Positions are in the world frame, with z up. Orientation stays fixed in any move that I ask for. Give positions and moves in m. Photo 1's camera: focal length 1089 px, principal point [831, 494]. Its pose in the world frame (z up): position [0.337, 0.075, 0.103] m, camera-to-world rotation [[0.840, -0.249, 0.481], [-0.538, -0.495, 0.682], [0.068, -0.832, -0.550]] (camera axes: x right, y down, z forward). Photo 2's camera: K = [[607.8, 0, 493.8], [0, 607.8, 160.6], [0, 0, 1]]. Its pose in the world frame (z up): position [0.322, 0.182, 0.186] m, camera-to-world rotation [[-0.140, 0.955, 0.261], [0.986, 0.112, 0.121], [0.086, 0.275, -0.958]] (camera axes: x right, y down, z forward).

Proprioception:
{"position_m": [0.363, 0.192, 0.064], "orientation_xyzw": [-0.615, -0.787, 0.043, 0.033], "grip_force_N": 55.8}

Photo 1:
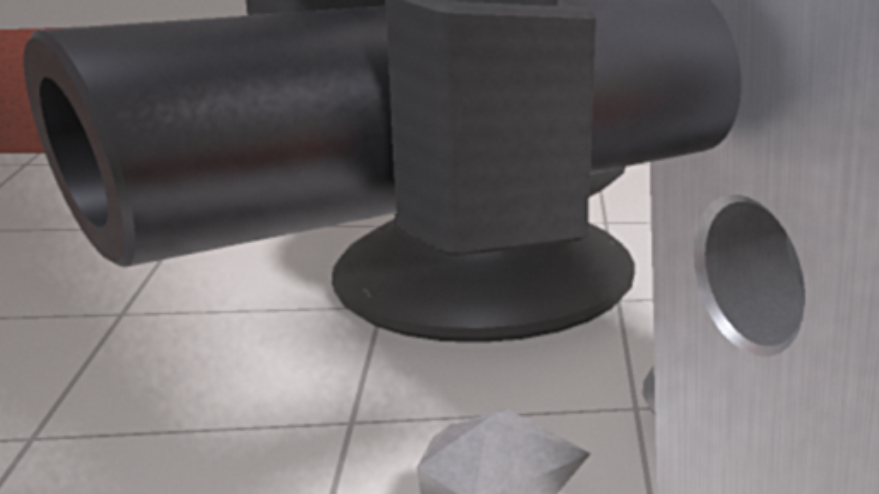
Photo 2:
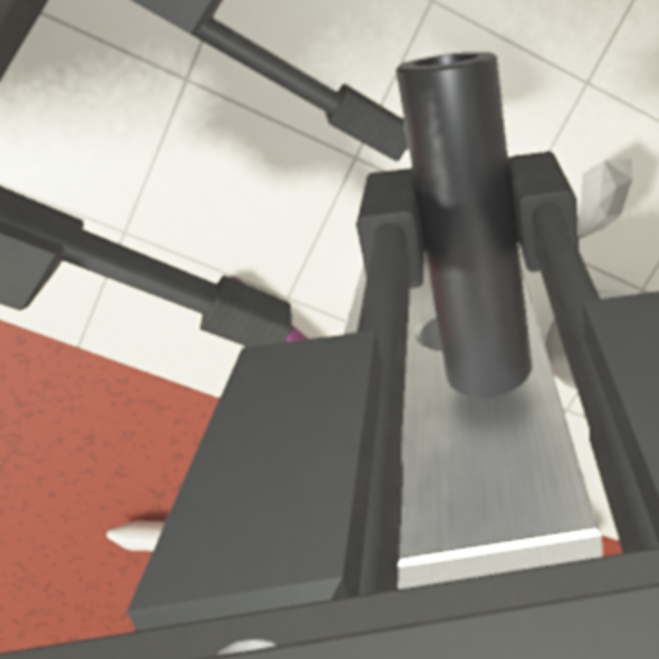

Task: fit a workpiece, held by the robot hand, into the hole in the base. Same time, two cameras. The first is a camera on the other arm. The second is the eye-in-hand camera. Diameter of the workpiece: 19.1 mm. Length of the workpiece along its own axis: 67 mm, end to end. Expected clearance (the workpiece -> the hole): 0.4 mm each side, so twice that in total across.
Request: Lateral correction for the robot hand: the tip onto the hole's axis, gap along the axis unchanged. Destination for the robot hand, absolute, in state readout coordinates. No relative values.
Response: [0.365, 0.185, 0.038]

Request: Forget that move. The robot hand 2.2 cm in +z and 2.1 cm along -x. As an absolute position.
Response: [0.342, 0.192, 0.086]

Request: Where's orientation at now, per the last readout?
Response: [-0.615, -0.787, 0.043, 0.033]
